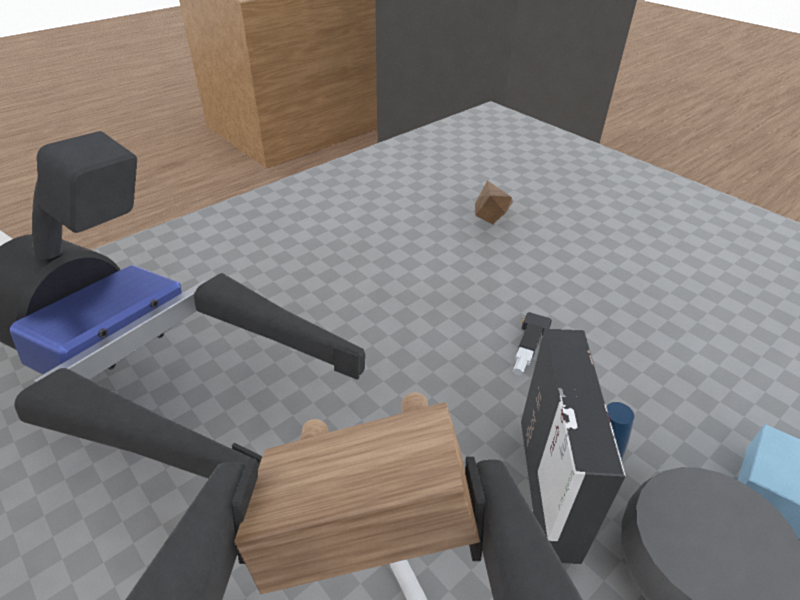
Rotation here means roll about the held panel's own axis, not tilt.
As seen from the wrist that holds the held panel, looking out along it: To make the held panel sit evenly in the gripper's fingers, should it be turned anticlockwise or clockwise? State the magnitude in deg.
16° clockwise
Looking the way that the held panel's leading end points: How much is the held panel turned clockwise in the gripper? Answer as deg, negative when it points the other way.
-16
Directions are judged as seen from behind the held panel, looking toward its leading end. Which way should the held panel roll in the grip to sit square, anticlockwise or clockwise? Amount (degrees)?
16° clockwise
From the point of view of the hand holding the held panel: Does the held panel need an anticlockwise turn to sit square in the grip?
No
